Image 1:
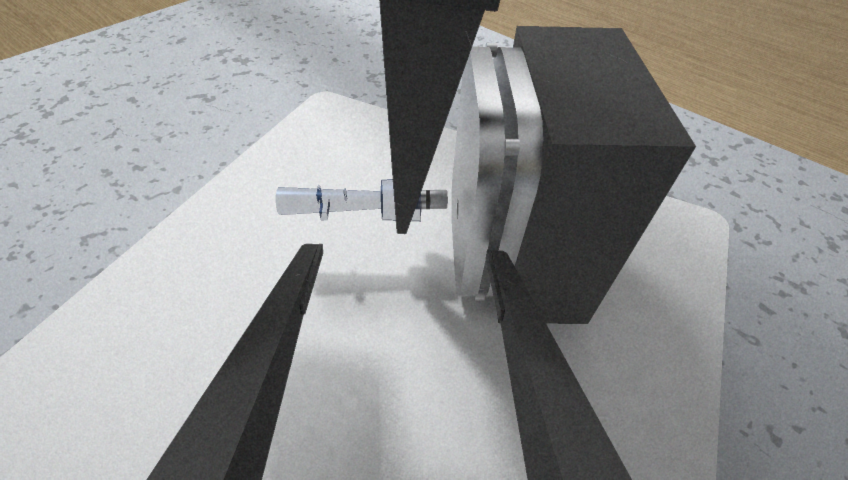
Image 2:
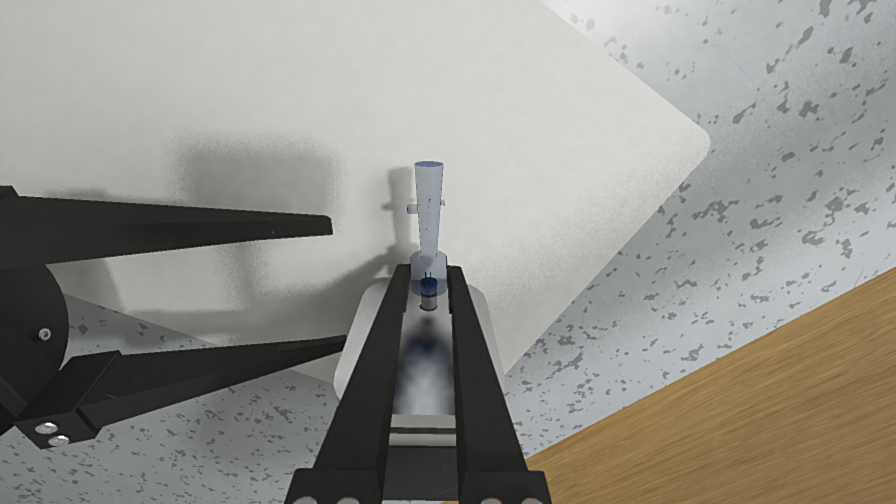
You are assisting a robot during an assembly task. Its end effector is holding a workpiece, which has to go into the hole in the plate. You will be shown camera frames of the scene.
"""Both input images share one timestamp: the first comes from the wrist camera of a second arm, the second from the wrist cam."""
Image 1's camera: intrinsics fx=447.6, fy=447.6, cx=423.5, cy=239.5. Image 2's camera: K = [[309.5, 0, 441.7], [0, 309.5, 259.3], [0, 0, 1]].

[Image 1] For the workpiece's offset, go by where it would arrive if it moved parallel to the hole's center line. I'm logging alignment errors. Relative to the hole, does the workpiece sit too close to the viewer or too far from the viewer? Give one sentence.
It sits too close to the viewer.
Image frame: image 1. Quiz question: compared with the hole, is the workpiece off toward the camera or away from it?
Toward it
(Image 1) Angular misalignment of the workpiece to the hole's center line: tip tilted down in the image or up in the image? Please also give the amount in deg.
1.5 degrees up
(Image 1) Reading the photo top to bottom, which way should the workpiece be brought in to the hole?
Toward the bottom
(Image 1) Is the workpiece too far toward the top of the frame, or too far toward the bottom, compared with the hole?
Too far toward the top
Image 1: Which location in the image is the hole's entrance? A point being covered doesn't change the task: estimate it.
[457, 209]
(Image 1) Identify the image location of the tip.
[446, 199]
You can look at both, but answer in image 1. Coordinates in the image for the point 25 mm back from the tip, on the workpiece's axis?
[388, 199]
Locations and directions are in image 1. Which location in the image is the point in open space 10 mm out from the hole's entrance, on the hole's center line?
[434, 209]
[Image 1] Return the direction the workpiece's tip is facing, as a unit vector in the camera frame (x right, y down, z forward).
[1.00, -0.01, 0.04]
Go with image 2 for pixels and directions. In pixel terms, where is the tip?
[428, 304]
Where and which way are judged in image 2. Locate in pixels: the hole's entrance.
[428, 305]
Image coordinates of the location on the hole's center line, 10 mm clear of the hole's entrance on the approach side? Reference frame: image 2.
[428, 290]
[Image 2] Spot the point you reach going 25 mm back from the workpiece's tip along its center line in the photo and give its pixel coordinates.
[428, 262]
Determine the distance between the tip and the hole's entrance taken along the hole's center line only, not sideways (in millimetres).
4.9
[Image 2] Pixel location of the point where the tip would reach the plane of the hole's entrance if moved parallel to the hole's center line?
[428, 312]
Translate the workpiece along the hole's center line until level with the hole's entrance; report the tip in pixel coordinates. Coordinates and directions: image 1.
[458, 199]
